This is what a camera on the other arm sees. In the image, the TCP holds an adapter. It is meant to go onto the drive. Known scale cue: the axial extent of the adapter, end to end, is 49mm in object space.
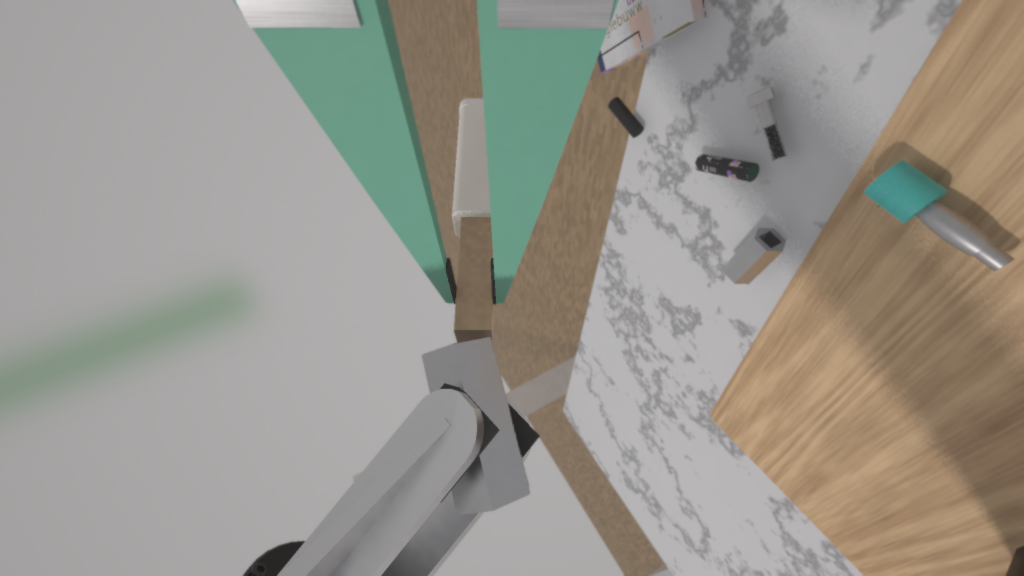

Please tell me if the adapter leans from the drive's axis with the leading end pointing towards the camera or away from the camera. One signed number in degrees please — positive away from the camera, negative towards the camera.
-13
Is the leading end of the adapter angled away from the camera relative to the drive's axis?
No
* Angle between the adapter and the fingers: 55 degrees
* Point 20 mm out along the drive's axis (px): (471, 395)
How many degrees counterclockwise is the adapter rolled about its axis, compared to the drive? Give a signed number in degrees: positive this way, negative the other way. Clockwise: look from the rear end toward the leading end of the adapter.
3
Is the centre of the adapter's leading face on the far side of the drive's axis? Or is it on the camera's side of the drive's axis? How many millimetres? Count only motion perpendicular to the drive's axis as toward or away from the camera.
1.8 mm to the camera's side
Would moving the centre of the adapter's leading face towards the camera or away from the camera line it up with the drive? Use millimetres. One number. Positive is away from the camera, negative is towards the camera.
1.8
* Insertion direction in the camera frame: [0.00, -0.89, 0.46]
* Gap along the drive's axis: 4.4 mm
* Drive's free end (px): (473, 336)
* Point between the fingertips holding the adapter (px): (497, 407)
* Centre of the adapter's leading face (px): (458, 346)
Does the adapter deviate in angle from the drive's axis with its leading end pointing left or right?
Left
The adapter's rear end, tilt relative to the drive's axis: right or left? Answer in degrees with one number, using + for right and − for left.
16
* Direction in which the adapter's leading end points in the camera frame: [-0.26, -0.94, 0.21]
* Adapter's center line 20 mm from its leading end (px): (472, 406)
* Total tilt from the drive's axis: 21 degrees
